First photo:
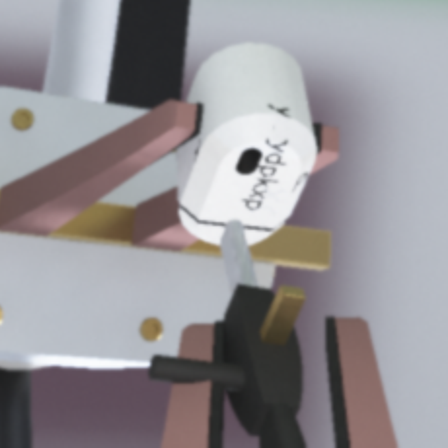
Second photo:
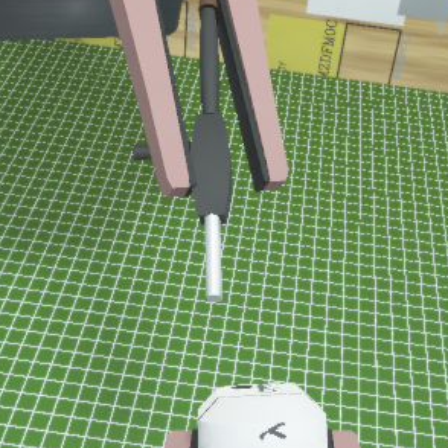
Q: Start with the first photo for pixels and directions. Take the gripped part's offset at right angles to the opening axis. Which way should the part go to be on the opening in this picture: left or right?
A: right
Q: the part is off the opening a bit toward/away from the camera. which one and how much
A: toward, 1 mm
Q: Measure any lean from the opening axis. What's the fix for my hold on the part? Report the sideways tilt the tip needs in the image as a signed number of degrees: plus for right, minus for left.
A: 5.1°
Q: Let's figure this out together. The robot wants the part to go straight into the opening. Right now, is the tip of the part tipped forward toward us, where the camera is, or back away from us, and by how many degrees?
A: Back away from us, 11.6 degrees.
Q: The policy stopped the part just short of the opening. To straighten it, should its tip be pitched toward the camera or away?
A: Its tip should be pitched toward the camera.
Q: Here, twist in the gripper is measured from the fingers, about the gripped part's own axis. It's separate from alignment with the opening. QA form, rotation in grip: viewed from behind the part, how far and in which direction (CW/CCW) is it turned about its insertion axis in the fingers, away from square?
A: 21.9° CW
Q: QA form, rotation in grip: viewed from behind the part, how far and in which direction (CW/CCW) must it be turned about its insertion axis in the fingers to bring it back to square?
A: 21.9° CCW
